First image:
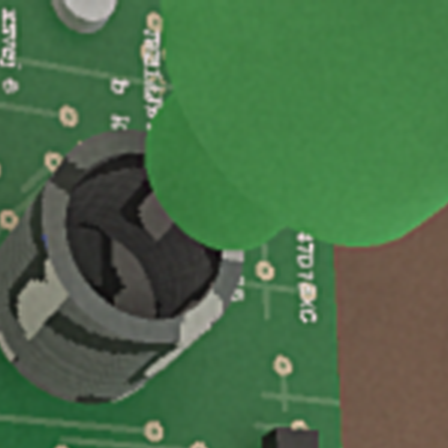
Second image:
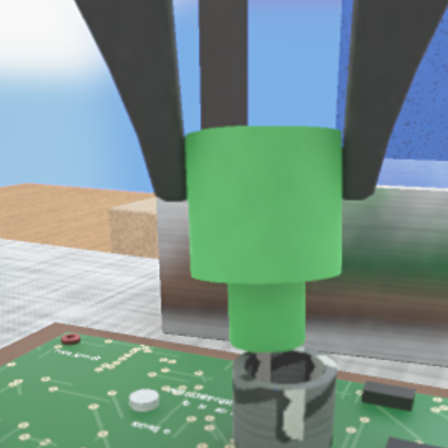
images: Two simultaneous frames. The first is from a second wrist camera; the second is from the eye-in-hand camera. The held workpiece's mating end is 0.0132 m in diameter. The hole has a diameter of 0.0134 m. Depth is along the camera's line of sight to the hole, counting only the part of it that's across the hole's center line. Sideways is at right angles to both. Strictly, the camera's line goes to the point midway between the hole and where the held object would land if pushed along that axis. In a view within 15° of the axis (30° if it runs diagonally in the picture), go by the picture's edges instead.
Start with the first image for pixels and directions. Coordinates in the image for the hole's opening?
(145, 236)
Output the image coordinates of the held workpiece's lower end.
(213, 176)
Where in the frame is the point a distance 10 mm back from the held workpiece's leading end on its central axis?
(292, 98)
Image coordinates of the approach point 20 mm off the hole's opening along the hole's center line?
(275, 91)
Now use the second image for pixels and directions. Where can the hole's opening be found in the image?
(284, 365)
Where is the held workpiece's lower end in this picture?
(267, 342)
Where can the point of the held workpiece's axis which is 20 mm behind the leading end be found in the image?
(265, 227)
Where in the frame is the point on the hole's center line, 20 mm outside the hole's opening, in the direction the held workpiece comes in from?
(288, 246)
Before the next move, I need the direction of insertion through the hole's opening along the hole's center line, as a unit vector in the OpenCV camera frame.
[-0.01, 0.94, 0.33]
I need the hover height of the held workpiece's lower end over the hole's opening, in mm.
1.1 mm
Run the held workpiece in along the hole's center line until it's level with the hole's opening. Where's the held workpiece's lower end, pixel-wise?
(267, 348)
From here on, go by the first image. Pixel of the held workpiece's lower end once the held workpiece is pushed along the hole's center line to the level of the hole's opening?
(206, 183)
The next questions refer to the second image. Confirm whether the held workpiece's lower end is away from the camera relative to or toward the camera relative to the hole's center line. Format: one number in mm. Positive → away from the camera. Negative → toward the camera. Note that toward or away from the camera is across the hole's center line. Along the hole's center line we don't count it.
6.9
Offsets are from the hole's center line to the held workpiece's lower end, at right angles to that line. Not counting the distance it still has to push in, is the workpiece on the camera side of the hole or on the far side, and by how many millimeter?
On the far side, 6.9 mm.
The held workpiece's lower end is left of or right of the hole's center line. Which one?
Left
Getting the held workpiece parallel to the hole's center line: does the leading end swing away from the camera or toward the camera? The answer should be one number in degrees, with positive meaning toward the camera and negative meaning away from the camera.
-8
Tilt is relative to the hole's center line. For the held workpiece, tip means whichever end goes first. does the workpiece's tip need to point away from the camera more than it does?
yes
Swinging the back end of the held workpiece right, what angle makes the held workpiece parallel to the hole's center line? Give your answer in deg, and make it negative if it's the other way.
2
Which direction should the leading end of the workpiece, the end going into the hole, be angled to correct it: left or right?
left
